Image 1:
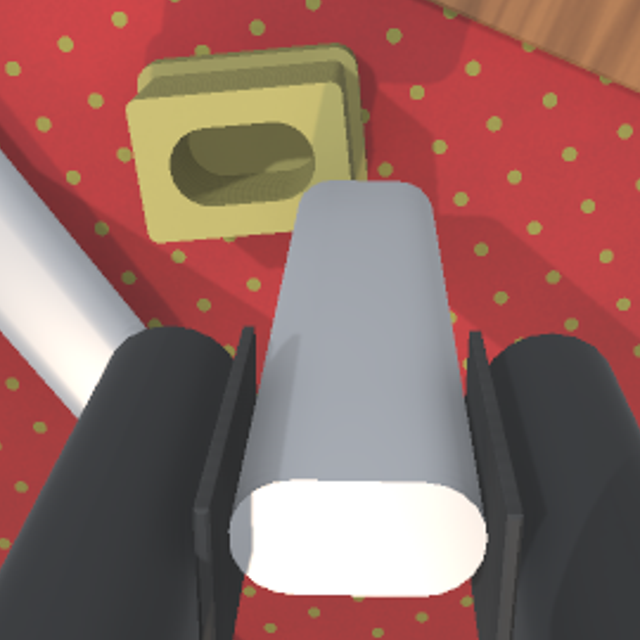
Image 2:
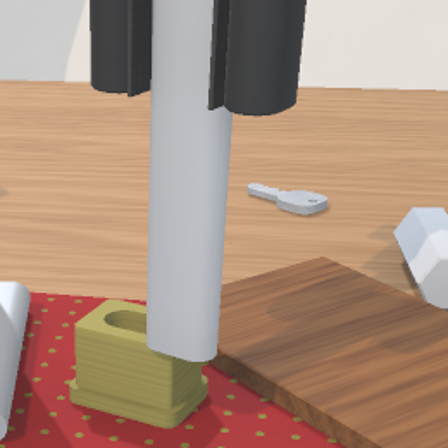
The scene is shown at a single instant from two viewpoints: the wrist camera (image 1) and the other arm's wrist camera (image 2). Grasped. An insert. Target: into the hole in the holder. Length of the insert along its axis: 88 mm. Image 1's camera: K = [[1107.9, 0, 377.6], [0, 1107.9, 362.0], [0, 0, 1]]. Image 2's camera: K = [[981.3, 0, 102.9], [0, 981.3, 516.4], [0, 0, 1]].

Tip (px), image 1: (365, 215)
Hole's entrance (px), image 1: (242, 164)
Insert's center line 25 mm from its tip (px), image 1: (364, 271)
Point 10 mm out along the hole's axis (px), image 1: (234, 182)
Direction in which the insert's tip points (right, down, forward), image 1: [0.00, -0.41, 0.91]
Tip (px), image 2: (181, 348)
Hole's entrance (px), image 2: (139, 322)
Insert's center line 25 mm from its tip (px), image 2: (184, 259)
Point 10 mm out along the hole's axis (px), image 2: (140, 289)
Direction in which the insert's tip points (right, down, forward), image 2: [0.01, 0.81, 0.59]
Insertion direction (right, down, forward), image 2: [0.01, 0.81, 0.59]
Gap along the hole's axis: 0 mm
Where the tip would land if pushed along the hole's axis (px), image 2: (181, 348)
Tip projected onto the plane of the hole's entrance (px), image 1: (365, 215)

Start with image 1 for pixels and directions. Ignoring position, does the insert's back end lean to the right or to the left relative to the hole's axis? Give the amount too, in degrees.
0.1 degrees left

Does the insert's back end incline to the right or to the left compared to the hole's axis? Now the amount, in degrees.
0.1 degrees left

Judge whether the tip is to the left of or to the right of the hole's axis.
Right

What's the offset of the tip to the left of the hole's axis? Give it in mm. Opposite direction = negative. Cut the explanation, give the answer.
-20

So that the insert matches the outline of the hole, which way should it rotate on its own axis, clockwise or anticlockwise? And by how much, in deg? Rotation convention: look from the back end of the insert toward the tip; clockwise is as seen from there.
6.4 degrees anticlockwise

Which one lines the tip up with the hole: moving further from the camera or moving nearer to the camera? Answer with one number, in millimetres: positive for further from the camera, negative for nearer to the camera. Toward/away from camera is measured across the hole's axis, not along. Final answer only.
-4

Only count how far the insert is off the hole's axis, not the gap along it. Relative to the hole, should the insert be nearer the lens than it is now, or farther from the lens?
Nearer

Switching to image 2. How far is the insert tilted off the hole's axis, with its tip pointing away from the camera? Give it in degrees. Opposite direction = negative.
-0.1

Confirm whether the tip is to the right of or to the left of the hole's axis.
Right

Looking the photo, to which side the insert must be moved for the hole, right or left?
Left
